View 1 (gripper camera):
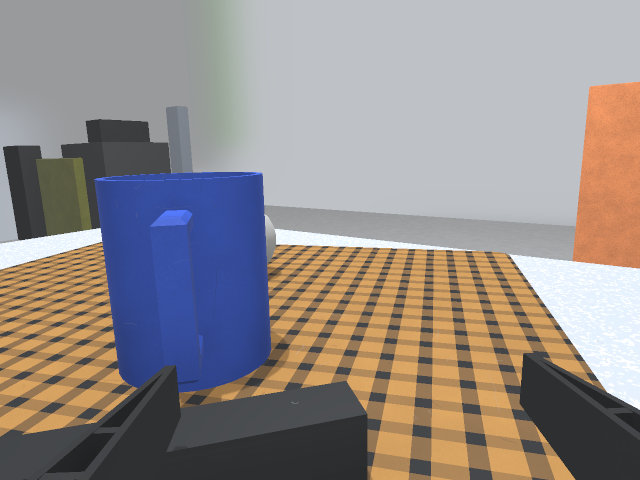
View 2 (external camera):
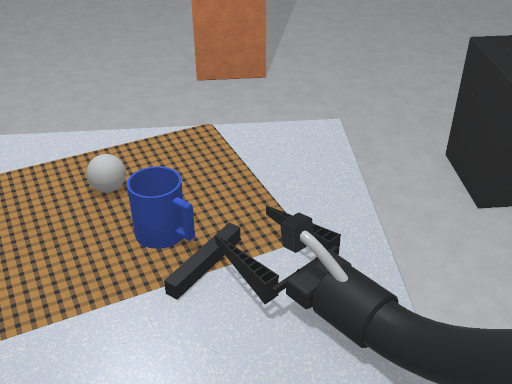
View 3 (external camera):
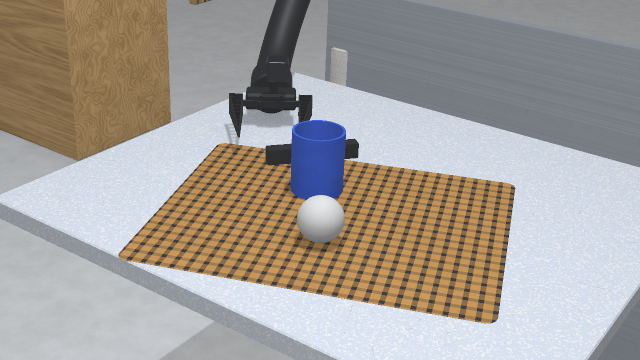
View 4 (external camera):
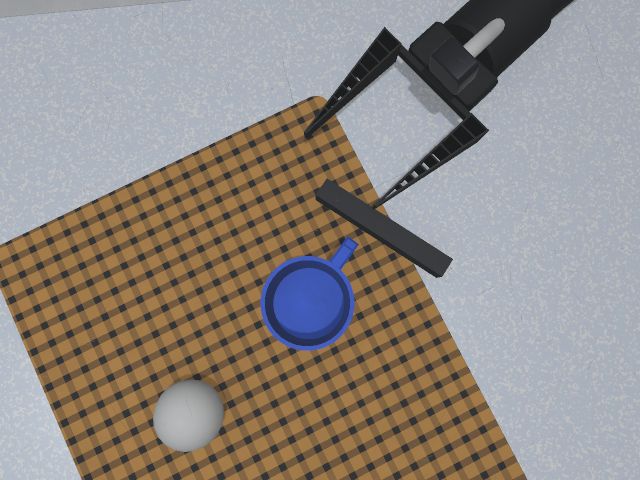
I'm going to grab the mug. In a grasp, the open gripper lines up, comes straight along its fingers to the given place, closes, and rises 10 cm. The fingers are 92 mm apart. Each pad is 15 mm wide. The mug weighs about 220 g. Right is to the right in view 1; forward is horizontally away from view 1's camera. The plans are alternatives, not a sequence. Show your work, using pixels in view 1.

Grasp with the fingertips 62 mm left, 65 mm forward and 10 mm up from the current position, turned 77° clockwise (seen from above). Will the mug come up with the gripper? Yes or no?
Open fingertips: (193, 257) and (184, 325)
Their height above the table: 50 mm
Way in: a finger hits the mug at (111, 249).
Answer: No

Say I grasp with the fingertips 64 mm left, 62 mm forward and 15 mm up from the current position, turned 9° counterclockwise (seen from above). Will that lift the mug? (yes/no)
Open fingertips: (58, 282) and (294, 265)
Their height above the table: 55 mm
Way in: clear.
The fingers overlap it by 23 mm from their tips.
Width at the pads: 11 mm
Once gripped, the pads press on it head-on.
Weight: about 220 g
Center of mass: (191, 283)
The pads can hold that.
Answer: yes
